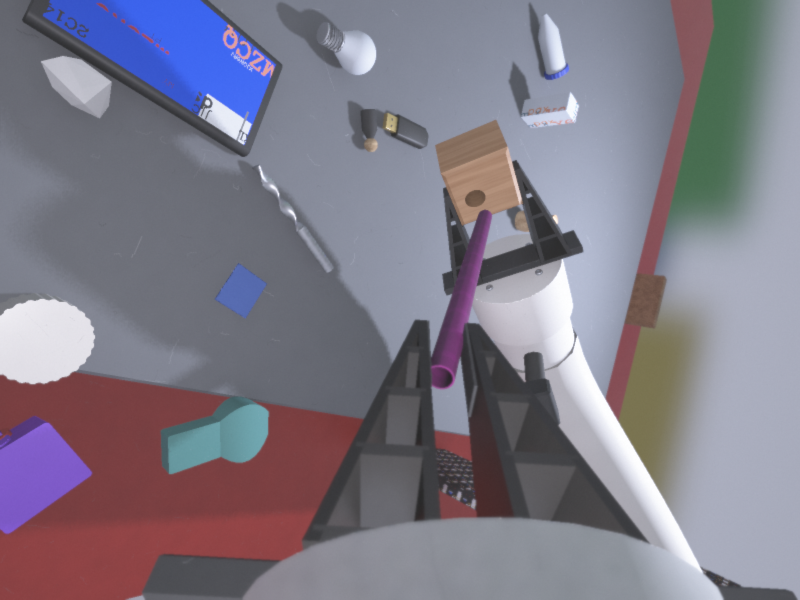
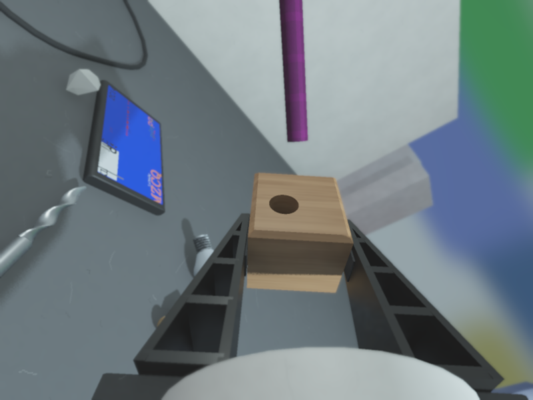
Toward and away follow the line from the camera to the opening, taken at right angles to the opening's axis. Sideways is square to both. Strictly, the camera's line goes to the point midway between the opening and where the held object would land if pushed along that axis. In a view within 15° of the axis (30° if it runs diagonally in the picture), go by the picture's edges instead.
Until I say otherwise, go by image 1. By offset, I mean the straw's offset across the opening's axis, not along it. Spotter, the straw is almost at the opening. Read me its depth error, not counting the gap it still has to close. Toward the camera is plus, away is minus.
+5.7 mm
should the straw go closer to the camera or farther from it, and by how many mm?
farther from the camera, 5.7 mm
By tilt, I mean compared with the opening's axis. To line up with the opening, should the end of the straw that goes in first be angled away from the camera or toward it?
toward
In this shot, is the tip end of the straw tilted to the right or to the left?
It's tilted to the right.
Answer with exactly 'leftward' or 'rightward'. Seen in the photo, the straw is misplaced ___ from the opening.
rightward
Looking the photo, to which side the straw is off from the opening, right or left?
Right
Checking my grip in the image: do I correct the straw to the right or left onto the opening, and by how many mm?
Left, 2.4 mm
